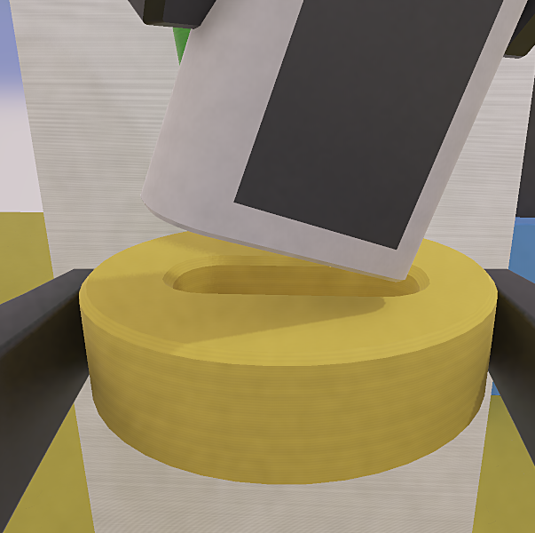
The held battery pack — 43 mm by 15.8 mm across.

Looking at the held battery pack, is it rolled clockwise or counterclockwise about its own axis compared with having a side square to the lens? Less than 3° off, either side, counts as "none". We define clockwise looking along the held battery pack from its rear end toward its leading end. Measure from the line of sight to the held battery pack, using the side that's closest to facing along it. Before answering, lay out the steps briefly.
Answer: Across its leading end, its midline runs from x=147, y=208 to x=387, y=269
Square to the camera, that would run from x=152, y=193 to x=415, y=292
So it's rolled about 31° counterclockwise
=> Counterclockwise
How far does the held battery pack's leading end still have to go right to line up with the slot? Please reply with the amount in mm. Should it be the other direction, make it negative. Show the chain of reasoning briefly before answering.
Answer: Leading end at x=285, y=243, slot at x=296, y=273
Gap along the axis ≈ 11.5 mm
Pushed straight in, it lands at x=285, y=315
Its miss has a component of 10.2 px left
Scale that way ≈ 5.74 px/mm
Offset = 10.2 / 5.74 = 1.8 mm
=> +1.8
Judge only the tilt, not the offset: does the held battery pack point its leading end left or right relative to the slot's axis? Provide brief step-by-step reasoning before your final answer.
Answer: Leading end at x=285, y=243
30 mm back along its center line: x=362, y=39
If it were straight, that would be at x=283, y=20
The difference has a component of 79.5 px right
At about 7.52 px/mm, that's 79.5 / 7.52 = 10.6 mm
Its rear end leans asin(10.6 / 30) = 21° that way, so its leading end points left
=> Left
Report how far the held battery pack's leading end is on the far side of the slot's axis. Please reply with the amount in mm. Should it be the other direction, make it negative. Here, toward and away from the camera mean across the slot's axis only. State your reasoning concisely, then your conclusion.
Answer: Leading end at x=285, y=243, slot at x=296, y=273
Gap along the axis ≈ 11.5 mm
Pushed straight in, it lands at x=285, y=315
Its miss has a component of 41.4 px to the near side
Scale that way ≈ 2.03 px/mm
Offset = 41.4 / 2.03 = 20.4 mm
=> -20.4
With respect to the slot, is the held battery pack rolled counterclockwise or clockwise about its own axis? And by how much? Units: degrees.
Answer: 31° counterclockwise
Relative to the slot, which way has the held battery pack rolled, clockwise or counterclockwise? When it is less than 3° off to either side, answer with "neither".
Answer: Counterclockwise
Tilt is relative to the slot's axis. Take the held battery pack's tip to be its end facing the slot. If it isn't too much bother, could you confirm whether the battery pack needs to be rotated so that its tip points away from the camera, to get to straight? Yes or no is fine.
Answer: Yes
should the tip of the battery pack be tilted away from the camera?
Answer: yes
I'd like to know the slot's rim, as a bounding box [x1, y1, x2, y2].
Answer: [171, 257, 419, 293]
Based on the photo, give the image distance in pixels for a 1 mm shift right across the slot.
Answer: 5.2
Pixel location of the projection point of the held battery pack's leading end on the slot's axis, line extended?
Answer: x=296, y=214
